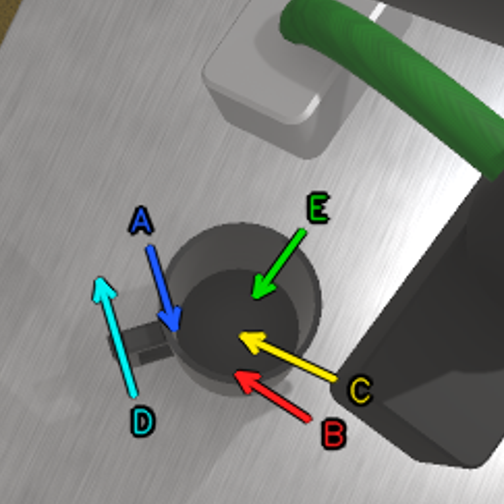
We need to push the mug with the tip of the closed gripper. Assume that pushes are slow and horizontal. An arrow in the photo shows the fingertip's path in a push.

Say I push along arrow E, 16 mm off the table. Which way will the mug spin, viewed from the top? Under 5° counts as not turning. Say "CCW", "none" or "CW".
none
